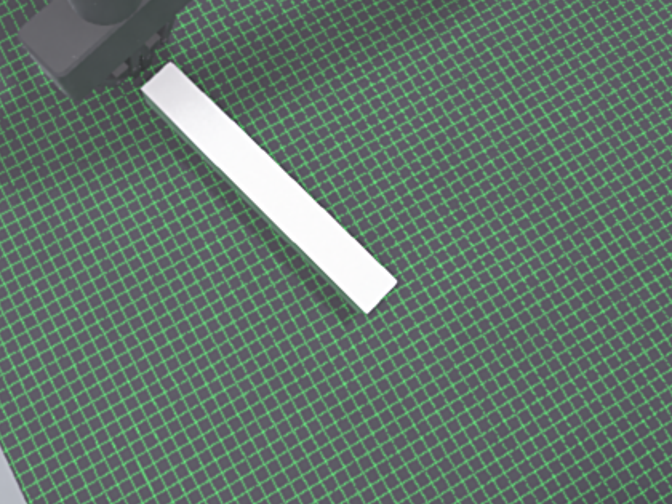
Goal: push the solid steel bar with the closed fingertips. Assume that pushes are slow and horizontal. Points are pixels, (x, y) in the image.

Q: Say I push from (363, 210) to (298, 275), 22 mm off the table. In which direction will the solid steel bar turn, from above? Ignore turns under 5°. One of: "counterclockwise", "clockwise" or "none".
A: clockwise
